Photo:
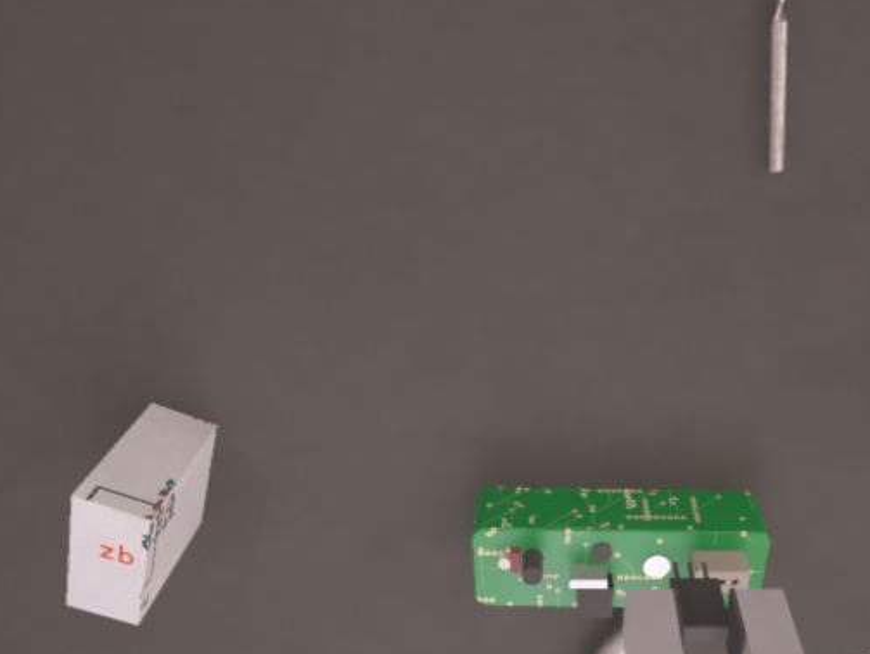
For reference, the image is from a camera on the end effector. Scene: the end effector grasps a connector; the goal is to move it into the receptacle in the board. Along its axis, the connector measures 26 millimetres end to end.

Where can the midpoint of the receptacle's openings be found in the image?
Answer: (721, 582)
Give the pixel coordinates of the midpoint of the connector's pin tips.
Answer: (688, 564)
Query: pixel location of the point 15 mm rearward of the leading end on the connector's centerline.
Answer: (696, 602)
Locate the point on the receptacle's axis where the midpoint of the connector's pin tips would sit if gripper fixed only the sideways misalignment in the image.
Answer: (727, 605)
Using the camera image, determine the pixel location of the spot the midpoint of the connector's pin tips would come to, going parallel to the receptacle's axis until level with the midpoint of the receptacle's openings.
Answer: (684, 542)
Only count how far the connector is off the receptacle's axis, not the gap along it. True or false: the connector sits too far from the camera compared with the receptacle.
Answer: False
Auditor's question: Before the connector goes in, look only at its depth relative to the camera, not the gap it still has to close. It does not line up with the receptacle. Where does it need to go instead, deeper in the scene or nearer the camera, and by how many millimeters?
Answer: Deeper in the scene, 15.3 mm
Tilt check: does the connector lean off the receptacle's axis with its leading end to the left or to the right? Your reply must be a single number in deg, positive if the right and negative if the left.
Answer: 0
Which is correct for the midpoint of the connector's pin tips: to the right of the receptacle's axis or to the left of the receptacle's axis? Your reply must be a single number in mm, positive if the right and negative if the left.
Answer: -7.0
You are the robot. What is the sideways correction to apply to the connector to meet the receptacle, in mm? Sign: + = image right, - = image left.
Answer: +7.0 mm
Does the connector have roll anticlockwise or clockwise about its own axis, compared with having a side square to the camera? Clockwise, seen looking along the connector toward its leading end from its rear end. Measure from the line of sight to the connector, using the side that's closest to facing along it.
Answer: clockwise
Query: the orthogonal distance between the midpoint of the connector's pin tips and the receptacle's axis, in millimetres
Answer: 16.8 mm
